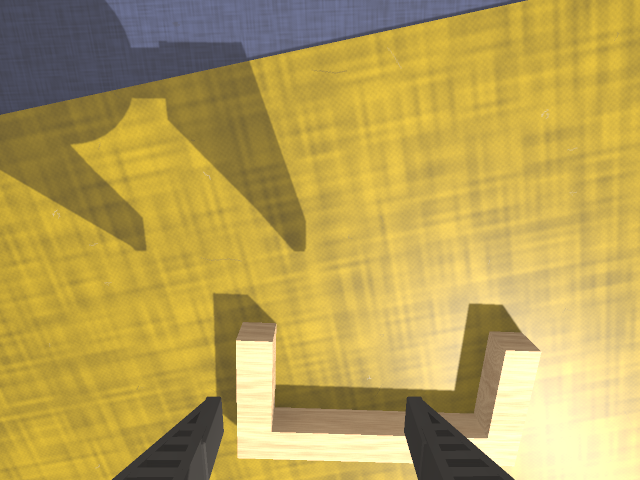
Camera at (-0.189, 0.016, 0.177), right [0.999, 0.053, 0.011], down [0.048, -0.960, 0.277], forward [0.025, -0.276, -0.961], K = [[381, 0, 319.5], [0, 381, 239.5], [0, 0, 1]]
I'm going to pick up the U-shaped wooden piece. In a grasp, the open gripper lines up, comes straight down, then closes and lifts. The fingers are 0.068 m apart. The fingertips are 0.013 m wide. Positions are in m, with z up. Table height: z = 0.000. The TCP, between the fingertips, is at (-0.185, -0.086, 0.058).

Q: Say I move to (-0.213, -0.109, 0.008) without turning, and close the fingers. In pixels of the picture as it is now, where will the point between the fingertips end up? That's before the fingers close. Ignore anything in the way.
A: (258, 380)

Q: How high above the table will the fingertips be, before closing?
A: 0.008 m

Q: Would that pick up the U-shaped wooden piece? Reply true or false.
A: true
